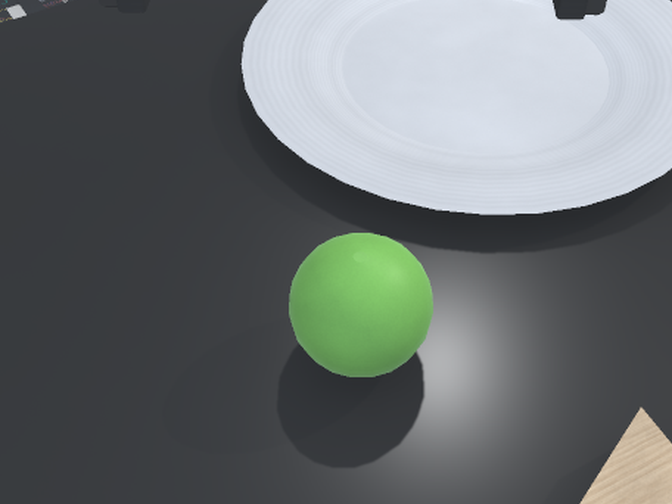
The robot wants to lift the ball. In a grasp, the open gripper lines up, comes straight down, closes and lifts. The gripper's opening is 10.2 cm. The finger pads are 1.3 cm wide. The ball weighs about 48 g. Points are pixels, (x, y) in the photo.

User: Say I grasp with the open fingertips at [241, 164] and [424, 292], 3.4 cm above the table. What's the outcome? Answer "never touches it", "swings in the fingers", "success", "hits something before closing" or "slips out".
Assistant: hits something before closing
